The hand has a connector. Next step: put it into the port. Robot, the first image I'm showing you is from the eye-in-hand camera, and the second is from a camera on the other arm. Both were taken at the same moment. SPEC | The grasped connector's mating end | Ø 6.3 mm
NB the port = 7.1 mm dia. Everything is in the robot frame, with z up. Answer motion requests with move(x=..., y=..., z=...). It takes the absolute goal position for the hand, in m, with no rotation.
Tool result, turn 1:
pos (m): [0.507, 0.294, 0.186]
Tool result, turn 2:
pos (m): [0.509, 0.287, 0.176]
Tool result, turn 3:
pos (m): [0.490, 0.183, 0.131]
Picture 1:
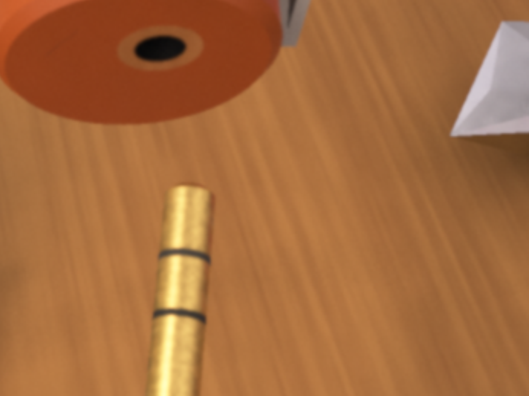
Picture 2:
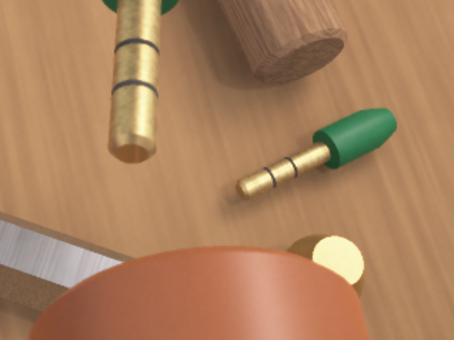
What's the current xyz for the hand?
[0.490, 0.183, 0.131]
